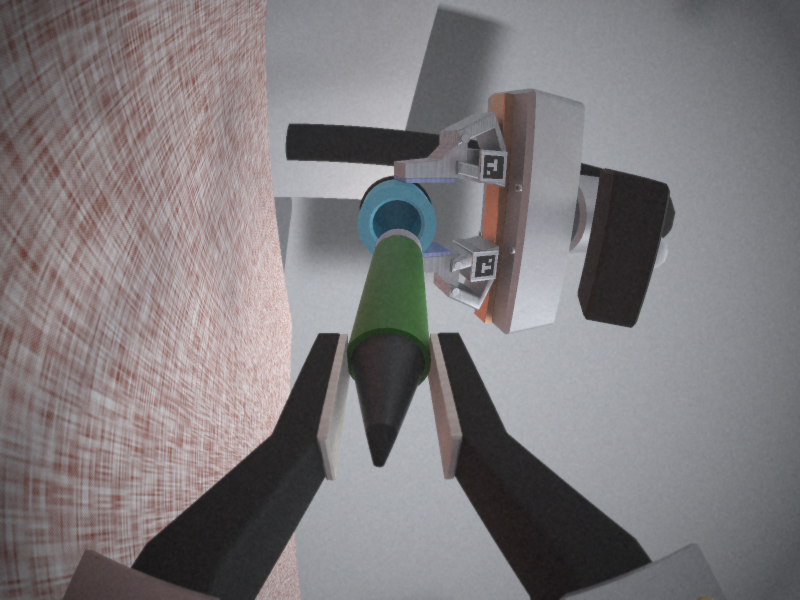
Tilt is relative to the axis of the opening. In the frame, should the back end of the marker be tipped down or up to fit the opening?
up
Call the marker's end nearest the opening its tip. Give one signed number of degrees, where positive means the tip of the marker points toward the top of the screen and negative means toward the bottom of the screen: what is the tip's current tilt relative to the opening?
2
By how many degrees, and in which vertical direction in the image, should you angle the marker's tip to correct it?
2° down
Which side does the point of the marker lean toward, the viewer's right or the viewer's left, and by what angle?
The viewer's right, 3°
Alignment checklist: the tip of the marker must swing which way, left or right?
left
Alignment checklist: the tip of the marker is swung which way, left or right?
right
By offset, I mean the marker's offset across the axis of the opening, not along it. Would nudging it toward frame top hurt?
No
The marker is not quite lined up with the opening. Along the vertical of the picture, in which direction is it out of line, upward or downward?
Downward
